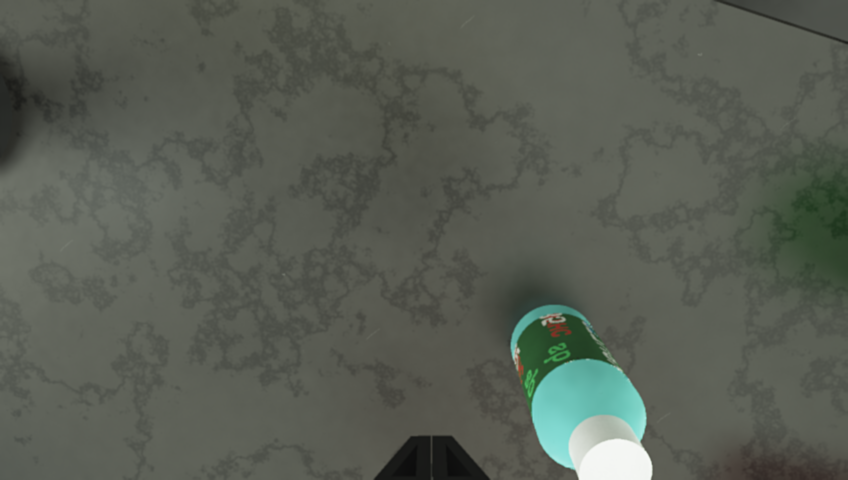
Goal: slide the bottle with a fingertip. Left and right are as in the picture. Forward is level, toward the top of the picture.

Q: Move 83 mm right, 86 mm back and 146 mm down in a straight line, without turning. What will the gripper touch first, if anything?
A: The bottle
